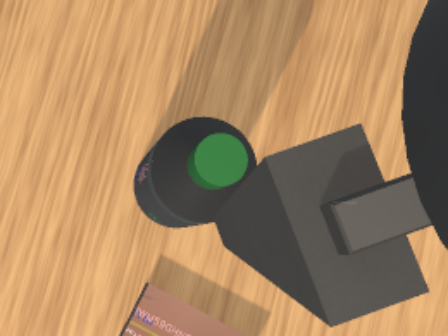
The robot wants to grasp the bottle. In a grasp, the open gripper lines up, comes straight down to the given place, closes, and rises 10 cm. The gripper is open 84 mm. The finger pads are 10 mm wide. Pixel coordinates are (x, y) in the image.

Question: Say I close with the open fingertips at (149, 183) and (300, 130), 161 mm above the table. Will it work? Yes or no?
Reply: No
